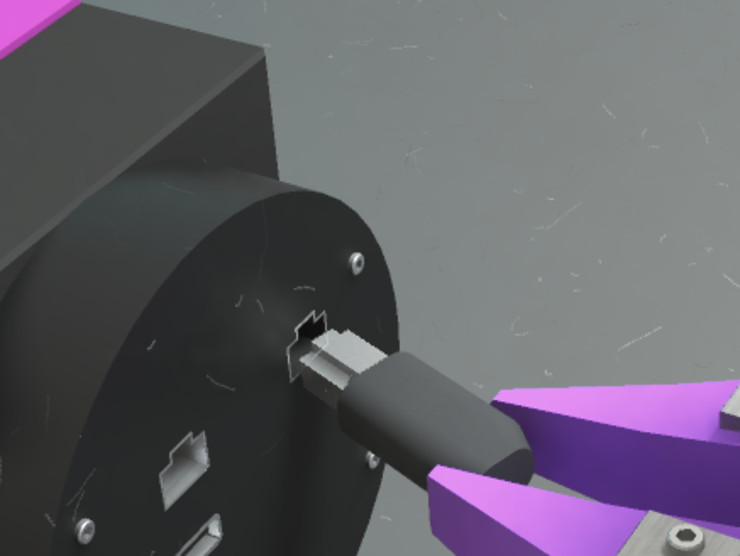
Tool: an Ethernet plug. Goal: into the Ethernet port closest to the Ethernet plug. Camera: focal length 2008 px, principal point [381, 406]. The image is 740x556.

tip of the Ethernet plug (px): [325, 358]
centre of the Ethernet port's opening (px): [307, 346]
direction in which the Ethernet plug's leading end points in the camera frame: [-0.63, -0.43, 0.65]
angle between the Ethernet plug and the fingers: 20 deg

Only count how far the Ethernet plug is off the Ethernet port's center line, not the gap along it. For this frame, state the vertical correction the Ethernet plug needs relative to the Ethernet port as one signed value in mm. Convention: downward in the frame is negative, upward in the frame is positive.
+1.1 mm

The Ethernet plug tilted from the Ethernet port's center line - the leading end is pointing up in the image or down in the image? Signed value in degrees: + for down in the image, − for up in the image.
-12

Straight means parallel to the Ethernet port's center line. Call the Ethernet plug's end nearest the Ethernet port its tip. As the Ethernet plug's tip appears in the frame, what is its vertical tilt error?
Tip tilted up

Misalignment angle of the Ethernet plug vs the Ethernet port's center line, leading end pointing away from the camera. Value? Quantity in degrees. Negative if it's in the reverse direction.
16

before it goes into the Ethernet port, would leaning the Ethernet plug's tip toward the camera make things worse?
no

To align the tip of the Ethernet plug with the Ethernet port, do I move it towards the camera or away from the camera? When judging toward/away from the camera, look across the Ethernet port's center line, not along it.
towards

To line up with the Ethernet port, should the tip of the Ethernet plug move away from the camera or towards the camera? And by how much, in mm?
towards, 2.7 mm
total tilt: 20 deg
